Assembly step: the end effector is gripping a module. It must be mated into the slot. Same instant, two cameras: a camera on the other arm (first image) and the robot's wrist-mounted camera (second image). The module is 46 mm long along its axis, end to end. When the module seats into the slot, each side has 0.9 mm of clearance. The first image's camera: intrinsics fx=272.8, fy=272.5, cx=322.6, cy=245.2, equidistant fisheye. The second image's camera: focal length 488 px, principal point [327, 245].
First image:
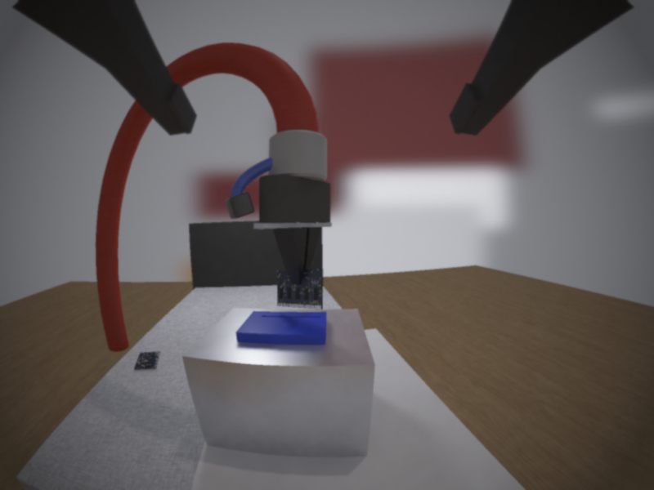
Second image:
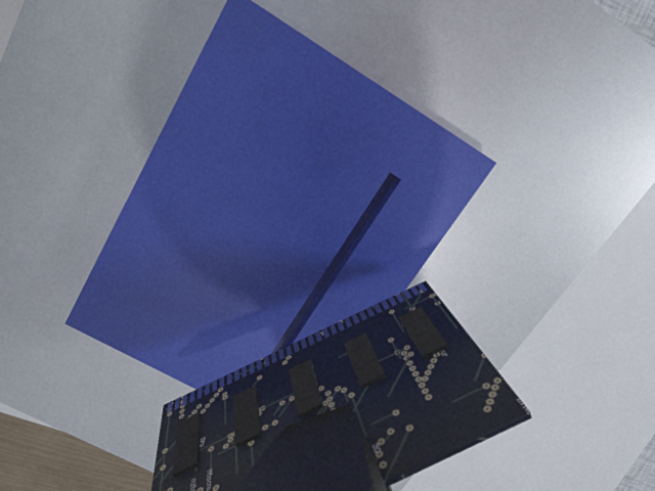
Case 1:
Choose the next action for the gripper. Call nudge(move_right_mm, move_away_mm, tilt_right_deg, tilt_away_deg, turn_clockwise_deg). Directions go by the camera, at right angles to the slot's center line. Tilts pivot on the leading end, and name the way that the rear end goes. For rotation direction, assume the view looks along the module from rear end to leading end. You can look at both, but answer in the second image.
nudge(4.9, -9.0, -11, -6, -35)
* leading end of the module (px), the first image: [298, 307]
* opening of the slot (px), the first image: [290, 316]
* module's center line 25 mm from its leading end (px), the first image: [298, 287]
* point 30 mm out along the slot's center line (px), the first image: [289, 293]
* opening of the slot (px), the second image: [318, 293]
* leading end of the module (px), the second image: [295, 344]
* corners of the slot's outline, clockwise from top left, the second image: [389, 172], [401, 179], [256, 397], [246, 391]
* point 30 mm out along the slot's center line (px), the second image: [317, 350]
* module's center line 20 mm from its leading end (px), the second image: [309, 400]
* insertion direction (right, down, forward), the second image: [-0.01, -0.30, 0.95]
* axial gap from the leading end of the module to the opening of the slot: 12.0 mm
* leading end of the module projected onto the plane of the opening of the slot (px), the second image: [298, 322]
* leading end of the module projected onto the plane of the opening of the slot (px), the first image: [298, 316]
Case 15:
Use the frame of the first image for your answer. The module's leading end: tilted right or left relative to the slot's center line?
left
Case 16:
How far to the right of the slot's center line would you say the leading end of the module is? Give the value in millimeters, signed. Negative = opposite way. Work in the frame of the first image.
+10.1
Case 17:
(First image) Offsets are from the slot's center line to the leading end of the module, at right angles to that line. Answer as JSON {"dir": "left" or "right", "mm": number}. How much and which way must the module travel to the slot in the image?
{"dir": "left", "mm": 10.1}
